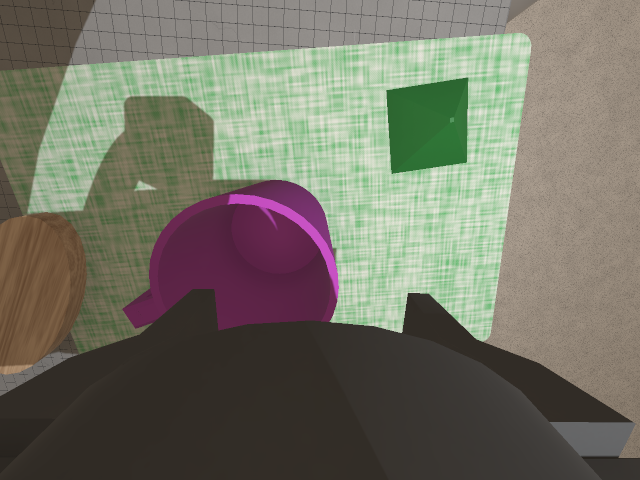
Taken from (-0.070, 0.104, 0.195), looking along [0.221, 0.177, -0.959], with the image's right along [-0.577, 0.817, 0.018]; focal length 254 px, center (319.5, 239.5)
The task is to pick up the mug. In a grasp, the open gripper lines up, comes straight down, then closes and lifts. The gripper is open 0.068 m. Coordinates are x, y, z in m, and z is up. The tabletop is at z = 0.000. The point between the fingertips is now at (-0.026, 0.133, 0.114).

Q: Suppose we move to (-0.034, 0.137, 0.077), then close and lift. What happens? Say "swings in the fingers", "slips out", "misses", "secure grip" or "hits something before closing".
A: secure grip
